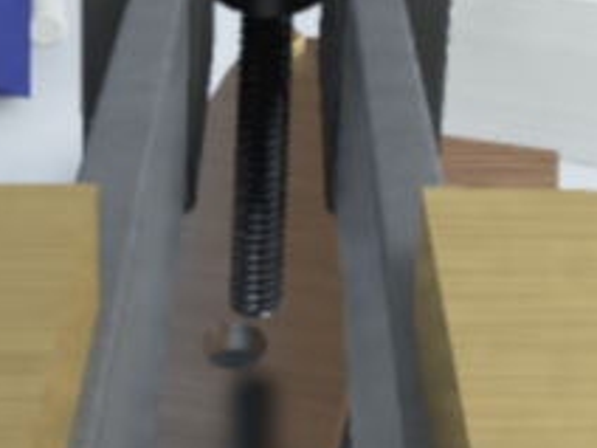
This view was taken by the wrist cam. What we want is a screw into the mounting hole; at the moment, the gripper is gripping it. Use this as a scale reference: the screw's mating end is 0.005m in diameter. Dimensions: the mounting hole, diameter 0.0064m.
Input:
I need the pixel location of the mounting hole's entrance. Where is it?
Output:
[233, 344]
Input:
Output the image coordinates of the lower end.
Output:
[255, 303]
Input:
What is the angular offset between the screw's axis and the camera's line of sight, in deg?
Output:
53°
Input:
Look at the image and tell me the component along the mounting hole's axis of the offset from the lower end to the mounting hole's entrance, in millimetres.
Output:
4.7 mm
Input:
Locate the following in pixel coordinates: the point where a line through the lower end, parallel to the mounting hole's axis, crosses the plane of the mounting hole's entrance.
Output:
[254, 346]
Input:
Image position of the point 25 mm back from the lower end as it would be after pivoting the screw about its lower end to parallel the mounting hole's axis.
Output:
[264, 58]
